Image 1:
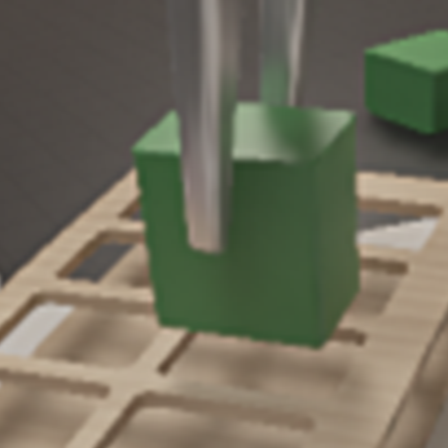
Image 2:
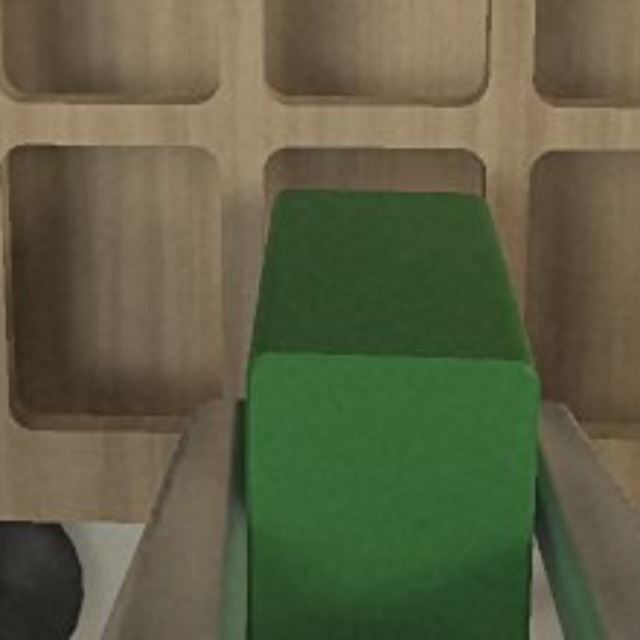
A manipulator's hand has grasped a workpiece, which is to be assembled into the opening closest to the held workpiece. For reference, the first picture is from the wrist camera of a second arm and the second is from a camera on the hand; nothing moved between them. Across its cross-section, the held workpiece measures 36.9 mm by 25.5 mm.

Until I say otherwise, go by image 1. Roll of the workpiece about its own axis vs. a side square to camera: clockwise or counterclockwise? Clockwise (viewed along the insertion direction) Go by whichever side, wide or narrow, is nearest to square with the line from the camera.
clockwise
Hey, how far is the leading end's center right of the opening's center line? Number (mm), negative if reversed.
0.0
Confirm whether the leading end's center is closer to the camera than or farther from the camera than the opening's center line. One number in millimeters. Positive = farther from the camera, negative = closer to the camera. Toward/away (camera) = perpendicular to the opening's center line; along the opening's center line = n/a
+0.1
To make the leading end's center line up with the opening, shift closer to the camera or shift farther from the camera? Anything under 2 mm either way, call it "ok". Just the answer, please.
ok
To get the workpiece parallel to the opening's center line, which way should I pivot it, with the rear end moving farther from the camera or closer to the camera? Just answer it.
farther
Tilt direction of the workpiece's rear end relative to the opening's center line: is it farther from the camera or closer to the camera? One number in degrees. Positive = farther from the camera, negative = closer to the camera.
-1.9
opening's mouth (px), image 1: (263, 352)
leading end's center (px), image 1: (259, 306)
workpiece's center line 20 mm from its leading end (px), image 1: (252, 220)
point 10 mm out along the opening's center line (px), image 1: (259, 311)
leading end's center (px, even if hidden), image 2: (378, 335)
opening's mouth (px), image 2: (372, 294)
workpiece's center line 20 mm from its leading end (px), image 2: (382, 428)
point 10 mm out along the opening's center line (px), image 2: (377, 332)
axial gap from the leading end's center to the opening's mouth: 11.0 mm
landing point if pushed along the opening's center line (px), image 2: (373, 294)
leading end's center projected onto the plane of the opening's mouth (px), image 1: (262, 352)
